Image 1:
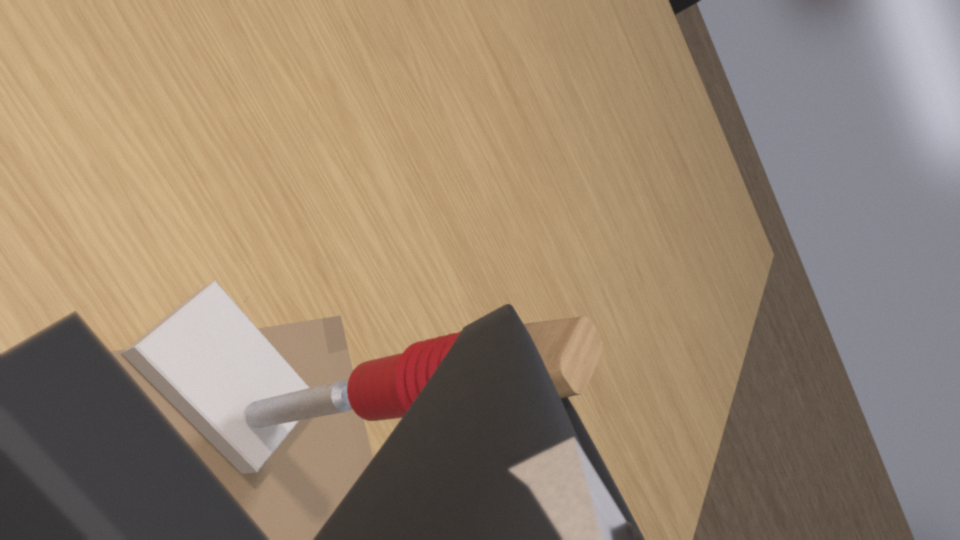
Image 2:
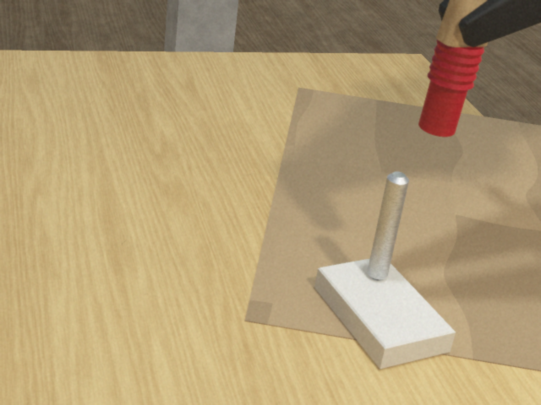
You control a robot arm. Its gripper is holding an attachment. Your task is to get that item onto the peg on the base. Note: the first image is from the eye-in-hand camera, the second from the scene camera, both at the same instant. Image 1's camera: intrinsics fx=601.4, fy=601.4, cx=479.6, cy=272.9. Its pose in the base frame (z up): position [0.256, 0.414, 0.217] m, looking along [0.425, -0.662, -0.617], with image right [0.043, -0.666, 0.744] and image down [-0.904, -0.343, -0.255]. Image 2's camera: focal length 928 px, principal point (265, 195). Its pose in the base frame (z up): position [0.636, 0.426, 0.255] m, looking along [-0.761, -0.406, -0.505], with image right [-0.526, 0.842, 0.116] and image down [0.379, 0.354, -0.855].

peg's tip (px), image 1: (348, 394)
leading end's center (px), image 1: (371, 390)
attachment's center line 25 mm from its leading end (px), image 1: (435, 379)
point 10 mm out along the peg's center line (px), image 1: (369, 390)
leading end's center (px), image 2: (436, 128)
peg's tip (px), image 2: (399, 174)
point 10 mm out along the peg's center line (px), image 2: (403, 154)
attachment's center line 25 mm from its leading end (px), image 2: (452, 73)
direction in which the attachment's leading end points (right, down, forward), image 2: [-0.16, 0.86, 0.49]
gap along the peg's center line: 24.5 mm
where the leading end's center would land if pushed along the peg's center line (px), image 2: (424, 179)
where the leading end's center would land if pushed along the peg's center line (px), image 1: (317, 402)
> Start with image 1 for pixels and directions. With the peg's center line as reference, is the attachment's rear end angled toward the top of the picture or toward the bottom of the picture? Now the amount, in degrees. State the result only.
1° down
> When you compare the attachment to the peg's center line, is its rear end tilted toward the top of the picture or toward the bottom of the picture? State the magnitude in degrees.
1° down
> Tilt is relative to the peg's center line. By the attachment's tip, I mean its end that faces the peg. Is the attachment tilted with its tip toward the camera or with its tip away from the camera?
It's tilted 3° with its tip away from the camera.
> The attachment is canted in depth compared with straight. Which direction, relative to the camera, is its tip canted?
Away from the camera
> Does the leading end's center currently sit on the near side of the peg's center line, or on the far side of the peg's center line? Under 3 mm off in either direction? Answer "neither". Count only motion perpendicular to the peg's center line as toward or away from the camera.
near side
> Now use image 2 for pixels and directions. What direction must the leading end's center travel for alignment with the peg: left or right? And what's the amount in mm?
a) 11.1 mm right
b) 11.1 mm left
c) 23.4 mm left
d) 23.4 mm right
b
